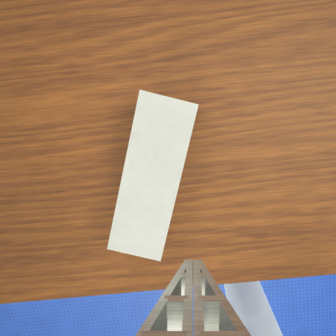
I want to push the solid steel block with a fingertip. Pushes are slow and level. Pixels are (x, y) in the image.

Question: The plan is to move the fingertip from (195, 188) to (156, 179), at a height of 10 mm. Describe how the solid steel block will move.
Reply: It slides, and turns clockwise by about 10° (seen from above).
